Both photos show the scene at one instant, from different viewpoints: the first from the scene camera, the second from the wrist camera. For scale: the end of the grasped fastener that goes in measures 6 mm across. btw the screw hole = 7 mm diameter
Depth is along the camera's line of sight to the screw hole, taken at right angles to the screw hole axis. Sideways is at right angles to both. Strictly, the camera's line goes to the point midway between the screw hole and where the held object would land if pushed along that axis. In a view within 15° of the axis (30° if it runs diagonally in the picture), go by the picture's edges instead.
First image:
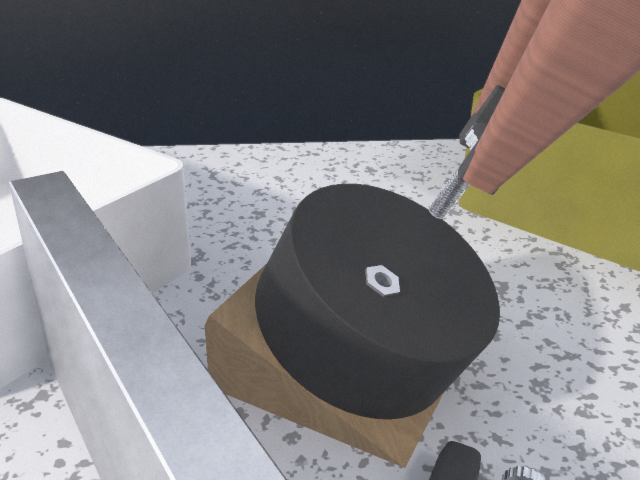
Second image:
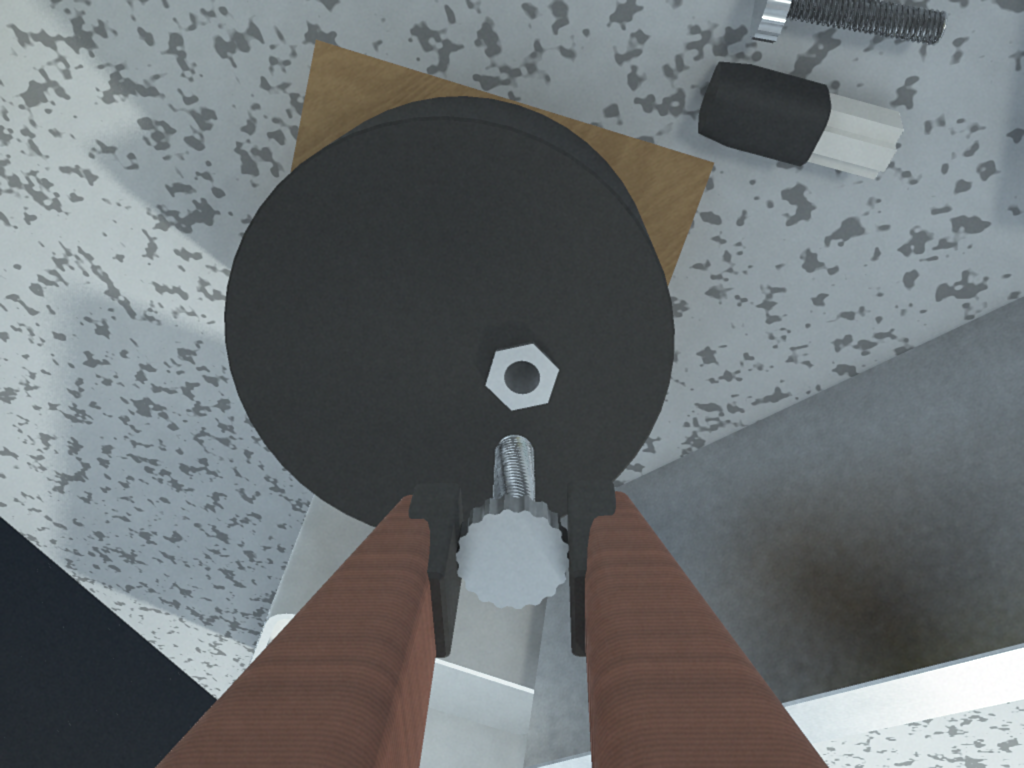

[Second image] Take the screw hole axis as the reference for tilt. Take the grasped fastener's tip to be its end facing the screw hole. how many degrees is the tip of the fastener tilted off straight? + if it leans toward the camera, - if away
-2°
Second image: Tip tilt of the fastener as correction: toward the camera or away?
As correction, the tip should be tilted 2° toward the camera.
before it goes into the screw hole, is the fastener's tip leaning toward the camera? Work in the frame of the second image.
no
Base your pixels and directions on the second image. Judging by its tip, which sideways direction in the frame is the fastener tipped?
Left
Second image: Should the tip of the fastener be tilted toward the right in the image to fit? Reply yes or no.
yes
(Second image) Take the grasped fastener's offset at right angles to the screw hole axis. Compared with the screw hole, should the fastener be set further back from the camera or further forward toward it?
Further back
